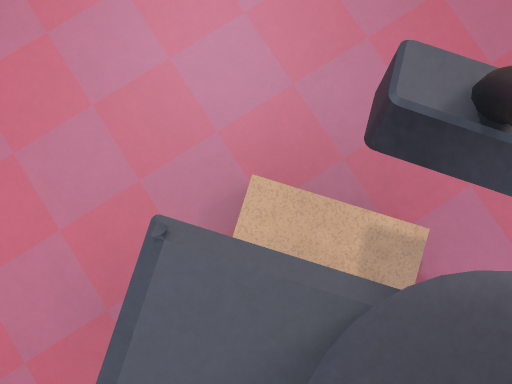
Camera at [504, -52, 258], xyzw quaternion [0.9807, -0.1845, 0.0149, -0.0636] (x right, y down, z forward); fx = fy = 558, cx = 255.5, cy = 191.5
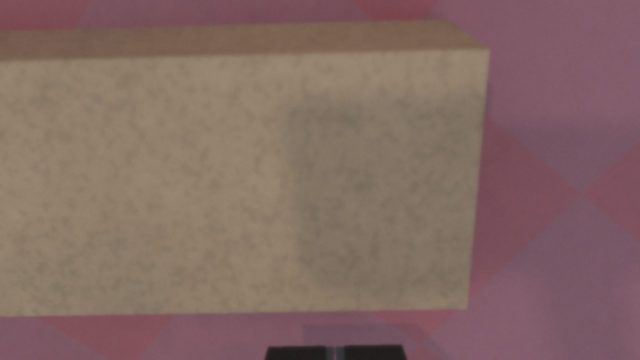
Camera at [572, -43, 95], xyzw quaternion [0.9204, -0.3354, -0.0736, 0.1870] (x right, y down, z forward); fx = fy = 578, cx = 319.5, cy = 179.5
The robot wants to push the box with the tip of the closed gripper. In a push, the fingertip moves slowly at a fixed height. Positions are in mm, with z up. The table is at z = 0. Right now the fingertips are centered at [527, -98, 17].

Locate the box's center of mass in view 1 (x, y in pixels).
[324, 244]
